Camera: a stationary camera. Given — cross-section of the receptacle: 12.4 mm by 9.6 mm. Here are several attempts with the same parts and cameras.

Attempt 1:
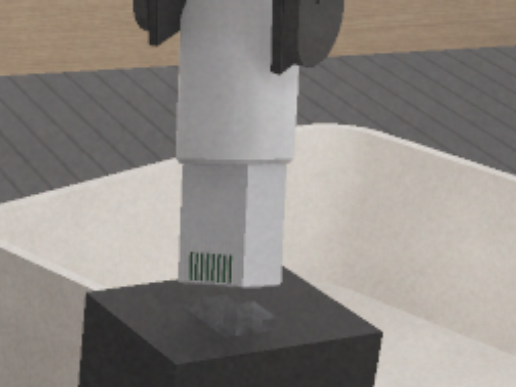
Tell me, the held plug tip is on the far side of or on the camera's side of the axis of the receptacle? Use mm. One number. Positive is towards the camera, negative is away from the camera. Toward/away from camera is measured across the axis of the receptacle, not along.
+0.1
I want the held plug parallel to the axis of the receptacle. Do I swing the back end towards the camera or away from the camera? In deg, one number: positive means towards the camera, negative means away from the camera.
+17
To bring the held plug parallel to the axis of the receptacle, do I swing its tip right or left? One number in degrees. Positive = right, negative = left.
-4

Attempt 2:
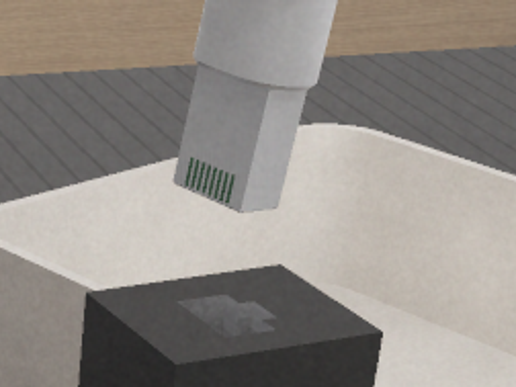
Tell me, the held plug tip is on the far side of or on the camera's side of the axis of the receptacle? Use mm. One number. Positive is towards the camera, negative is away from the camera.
+3.6
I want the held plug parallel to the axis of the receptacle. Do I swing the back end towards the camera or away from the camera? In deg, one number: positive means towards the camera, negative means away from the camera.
+4
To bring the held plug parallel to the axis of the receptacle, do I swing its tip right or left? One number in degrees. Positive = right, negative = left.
+6

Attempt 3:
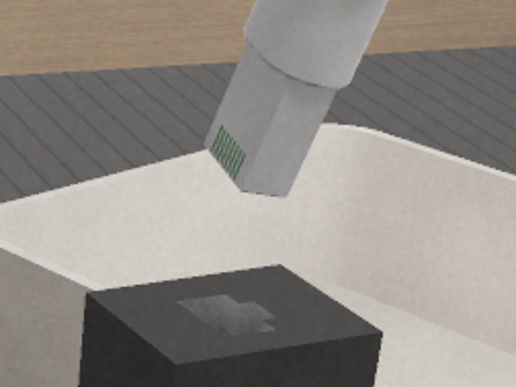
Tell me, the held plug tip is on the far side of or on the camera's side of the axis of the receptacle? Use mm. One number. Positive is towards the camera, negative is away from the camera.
-0.1
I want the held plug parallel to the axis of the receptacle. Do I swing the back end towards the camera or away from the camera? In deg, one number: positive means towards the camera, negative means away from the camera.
-3
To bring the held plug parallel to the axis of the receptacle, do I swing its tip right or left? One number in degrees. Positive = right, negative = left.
+16

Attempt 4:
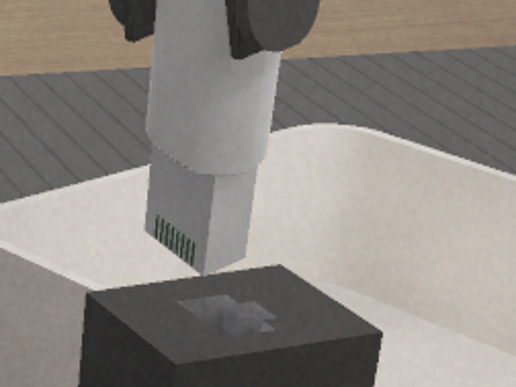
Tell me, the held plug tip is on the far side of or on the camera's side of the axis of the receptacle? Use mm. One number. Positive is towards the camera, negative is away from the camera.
+2.7
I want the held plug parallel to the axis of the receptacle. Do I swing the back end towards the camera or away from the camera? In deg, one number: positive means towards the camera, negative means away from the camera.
-16

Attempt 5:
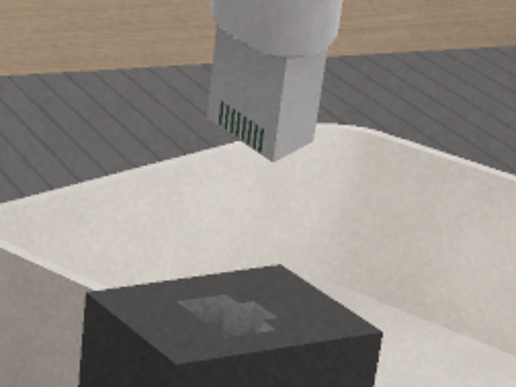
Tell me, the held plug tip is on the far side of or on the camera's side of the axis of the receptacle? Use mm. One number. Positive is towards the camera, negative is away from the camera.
-0.9
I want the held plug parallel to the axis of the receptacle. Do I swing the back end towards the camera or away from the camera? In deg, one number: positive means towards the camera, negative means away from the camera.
-19
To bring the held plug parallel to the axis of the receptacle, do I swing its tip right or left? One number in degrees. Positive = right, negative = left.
0

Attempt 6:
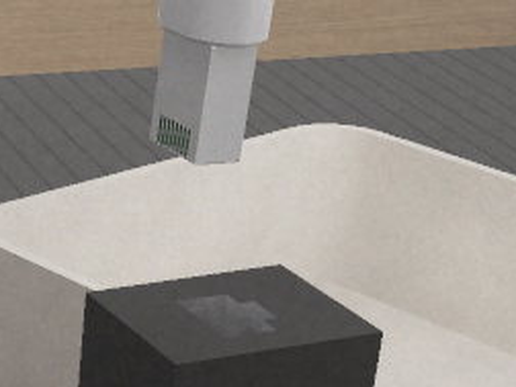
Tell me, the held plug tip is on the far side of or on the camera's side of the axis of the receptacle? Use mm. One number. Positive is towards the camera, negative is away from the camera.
-11.6
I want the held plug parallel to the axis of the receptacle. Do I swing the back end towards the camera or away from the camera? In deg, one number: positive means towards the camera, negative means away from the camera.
+2
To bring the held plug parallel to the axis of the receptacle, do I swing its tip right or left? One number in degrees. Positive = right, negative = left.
+2
